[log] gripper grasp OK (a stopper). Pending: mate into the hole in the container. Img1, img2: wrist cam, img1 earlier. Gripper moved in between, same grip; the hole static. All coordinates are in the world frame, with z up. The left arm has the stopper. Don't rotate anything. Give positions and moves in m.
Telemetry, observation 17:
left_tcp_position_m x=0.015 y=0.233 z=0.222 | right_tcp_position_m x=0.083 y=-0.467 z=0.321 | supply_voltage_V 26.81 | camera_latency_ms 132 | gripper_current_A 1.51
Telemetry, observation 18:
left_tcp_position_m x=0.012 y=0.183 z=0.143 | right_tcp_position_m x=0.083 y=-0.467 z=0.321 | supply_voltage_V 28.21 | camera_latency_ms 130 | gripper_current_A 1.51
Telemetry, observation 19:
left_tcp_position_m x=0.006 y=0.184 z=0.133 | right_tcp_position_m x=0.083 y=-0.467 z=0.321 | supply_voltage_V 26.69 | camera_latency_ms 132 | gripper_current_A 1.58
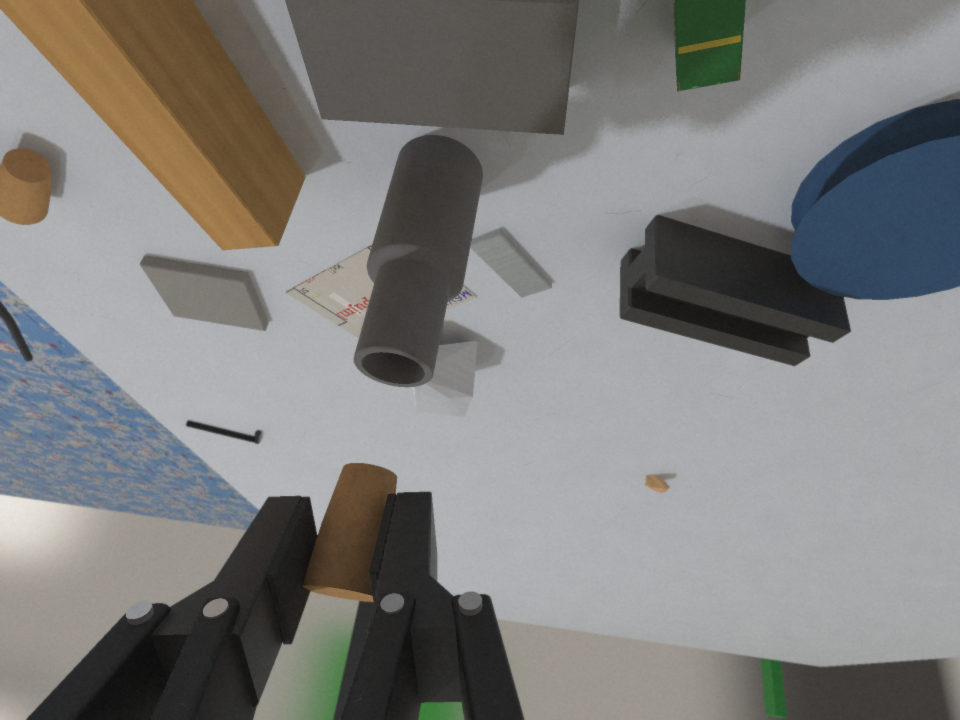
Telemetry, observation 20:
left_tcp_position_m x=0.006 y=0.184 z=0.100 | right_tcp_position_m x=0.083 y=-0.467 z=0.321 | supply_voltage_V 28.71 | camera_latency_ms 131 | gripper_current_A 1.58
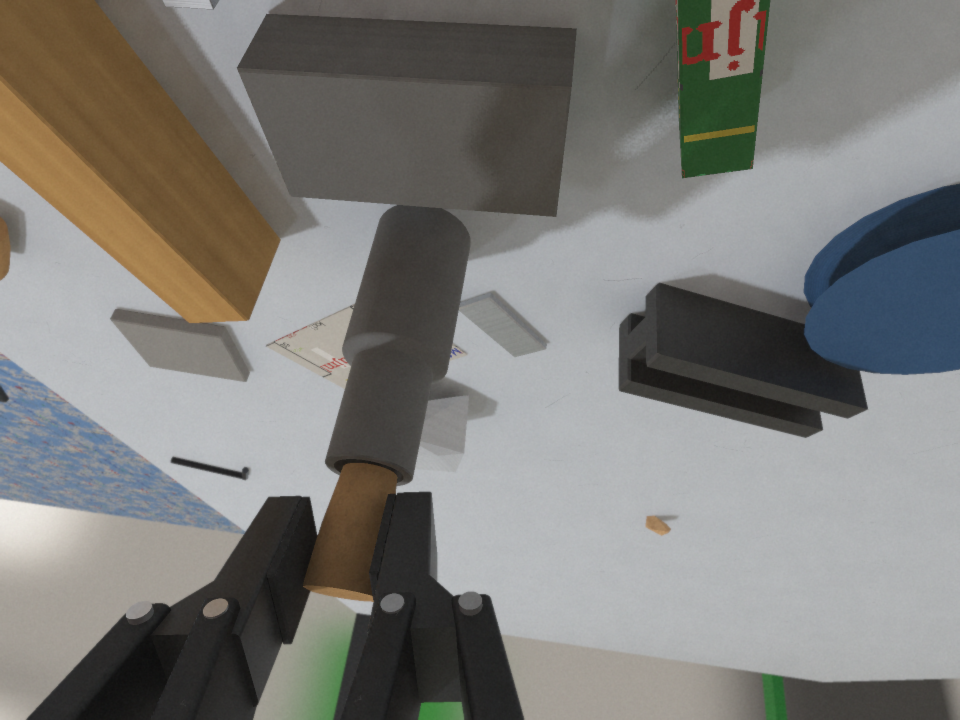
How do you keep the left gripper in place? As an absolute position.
x=0.006 y=0.184 z=0.100

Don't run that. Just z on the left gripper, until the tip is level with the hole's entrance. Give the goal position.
x=0.006 y=0.184 z=0.100
